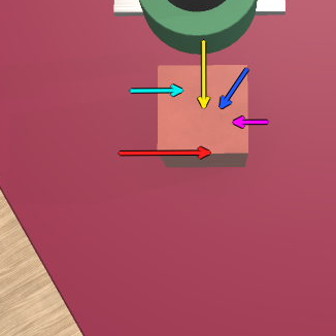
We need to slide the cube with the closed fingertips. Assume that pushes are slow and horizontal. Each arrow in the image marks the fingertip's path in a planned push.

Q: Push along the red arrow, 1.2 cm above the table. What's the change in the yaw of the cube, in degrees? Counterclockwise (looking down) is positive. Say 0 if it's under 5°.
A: 47
